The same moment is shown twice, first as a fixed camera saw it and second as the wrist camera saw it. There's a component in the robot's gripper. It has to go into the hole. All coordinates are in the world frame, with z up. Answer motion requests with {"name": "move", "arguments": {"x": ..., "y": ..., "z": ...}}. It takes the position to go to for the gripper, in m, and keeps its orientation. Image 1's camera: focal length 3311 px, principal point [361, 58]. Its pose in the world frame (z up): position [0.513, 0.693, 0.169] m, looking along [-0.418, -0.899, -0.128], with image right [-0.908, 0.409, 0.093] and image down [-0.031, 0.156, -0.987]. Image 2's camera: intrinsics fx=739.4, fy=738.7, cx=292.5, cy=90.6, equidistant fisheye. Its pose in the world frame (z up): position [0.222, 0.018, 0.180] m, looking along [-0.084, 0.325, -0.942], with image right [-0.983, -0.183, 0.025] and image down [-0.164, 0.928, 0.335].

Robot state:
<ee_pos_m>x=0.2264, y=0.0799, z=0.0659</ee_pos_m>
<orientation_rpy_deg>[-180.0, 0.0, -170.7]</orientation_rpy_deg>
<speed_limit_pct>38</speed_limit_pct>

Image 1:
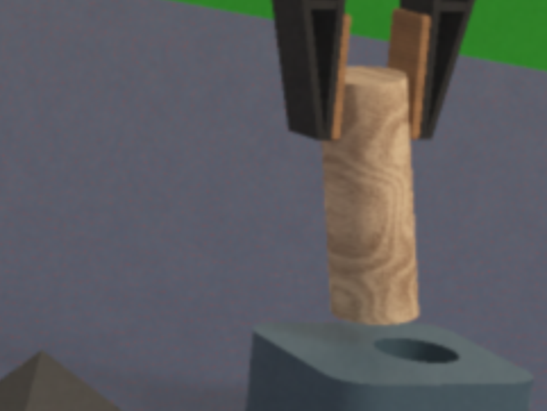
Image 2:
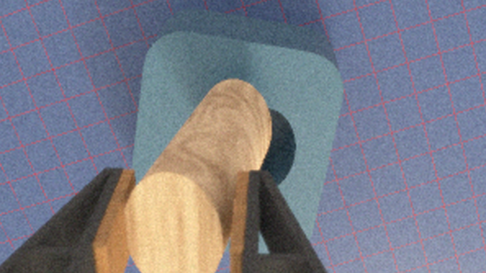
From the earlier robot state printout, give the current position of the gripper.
x=0.2264, y=0.0799, z=0.0659
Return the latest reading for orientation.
[-180.0, 0.0, -170.7]
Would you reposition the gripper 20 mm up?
{"name": "move", "arguments": {"x": 0.2264, "y": 0.0799, "z": 0.0859}}
